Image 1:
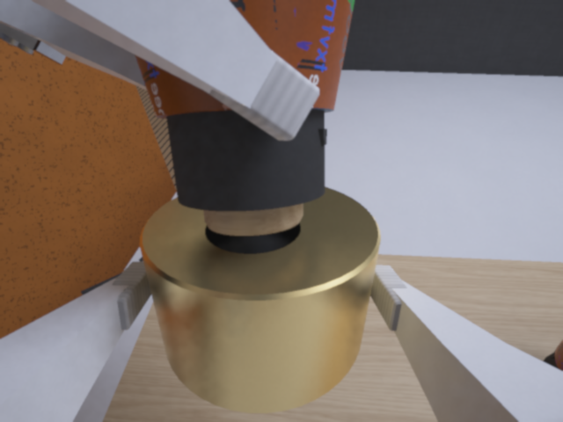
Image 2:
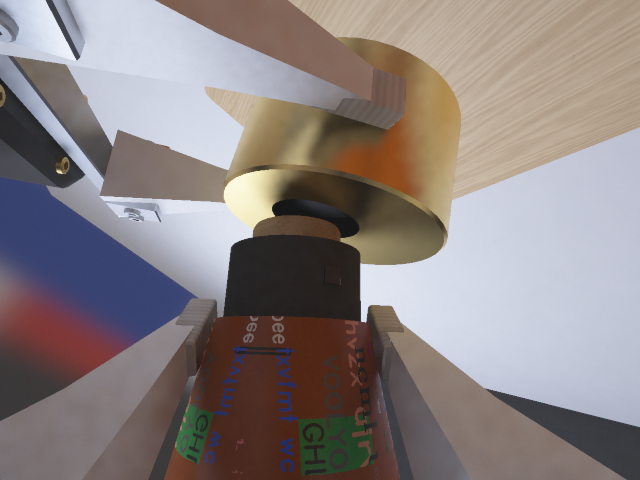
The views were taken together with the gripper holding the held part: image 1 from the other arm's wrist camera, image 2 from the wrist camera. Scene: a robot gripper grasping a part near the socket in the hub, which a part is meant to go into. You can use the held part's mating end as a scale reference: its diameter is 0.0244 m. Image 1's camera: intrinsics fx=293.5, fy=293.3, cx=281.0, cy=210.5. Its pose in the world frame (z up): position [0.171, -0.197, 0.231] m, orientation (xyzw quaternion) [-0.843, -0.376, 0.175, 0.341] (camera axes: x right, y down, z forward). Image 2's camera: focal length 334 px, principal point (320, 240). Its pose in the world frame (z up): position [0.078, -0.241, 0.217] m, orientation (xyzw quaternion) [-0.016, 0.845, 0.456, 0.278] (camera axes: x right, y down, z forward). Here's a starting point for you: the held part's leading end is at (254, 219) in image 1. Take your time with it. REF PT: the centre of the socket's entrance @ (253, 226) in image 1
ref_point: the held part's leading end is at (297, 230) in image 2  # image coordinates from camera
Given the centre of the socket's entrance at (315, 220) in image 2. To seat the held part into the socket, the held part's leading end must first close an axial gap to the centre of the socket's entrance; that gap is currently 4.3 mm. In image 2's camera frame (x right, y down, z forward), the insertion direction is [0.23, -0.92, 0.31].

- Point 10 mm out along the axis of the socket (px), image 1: (252, 192)
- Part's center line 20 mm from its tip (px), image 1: (249, 138)
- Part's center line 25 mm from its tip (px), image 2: (292, 321)
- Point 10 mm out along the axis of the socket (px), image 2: (306, 253)
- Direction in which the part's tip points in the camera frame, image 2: [0.03, -0.95, 0.30]
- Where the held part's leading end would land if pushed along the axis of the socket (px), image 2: (301, 216)
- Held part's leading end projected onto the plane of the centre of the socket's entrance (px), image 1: (255, 234)
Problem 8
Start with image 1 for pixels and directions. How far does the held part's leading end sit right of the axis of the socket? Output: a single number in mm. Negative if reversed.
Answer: +0.4
